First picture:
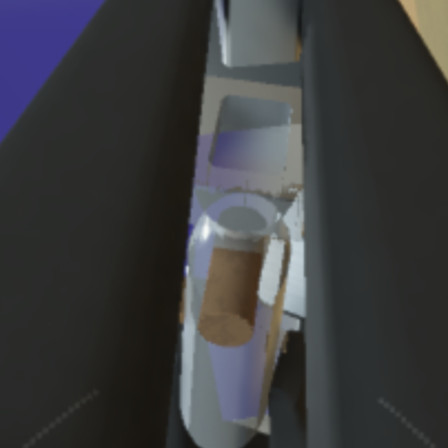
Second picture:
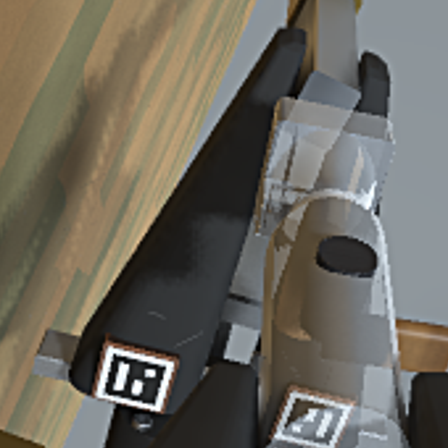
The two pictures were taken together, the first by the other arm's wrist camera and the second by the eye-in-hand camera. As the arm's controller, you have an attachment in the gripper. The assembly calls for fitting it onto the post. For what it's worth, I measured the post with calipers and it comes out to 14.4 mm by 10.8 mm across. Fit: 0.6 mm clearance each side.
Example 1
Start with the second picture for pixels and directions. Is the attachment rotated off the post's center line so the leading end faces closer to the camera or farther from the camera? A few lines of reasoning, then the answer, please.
Leading end at [320, 164]
50 mm back along its center line: [328, 353]
If it were straight, that would be at [317, 335]
The difference has a component of 19.0 px farther from the camera
At about 5.68 px/mm, that's 19.0 / 5.68 = 3.3 mm
Its back end leans asin(3.3 / 50) = 4° that way, so its leading end points closer to the camera
So: closer

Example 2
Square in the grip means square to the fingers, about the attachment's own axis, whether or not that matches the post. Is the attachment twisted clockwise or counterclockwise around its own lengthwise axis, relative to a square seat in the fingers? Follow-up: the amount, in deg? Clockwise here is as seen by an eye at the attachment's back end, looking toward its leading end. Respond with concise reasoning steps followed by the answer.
Across its leading end, its midline runs from [265, 154] to [374, 175]
Square in the fingers, that would run from [264, 164] to [376, 165]
So it's rolled about 12° clockwise
So: clockwise, 12°

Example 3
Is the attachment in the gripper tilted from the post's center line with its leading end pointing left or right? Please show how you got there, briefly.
Leading end at [320, 164]
50 mm back along its center line: [328, 353]
If it were straight, that would be at [317, 335]
The difference has a component of 11.1 px right
At about 7.31 px/mm, that's 11.1 / 7.31 = 1.5 mm
Its back end leans asin(1.5 / 50) = 2° that way, so its leading end points left
So: left

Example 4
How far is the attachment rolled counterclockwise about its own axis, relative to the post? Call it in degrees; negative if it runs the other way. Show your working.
Across its leading end, its midline runs from [265, 154] to [374, 175]
Matched to the post, that would run from [269, 142] to [369, 186]
So it's rolled about 14° counterclockwise
So: 14

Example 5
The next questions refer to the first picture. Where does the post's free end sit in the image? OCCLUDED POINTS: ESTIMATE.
[256, 29]

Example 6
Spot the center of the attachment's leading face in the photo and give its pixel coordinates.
[251, 132]

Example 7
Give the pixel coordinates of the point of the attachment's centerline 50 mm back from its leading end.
[232, 320]

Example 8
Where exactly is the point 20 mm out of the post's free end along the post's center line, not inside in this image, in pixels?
[253, 122]

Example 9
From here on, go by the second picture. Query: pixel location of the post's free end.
[321, 111]

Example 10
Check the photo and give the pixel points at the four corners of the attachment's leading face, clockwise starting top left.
[278, 94], [392, 118], [358, 227], [253, 208]

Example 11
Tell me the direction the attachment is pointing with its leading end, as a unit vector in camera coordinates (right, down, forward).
[-0.05, -0.66, 0.75]

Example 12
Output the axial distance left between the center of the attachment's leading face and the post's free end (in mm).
22.0 mm

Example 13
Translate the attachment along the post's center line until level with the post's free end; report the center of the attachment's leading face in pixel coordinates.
[322, 113]

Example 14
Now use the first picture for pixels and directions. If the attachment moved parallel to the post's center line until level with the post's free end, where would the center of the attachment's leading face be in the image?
[254, 30]

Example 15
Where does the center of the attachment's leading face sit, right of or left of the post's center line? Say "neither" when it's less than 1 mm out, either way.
neither
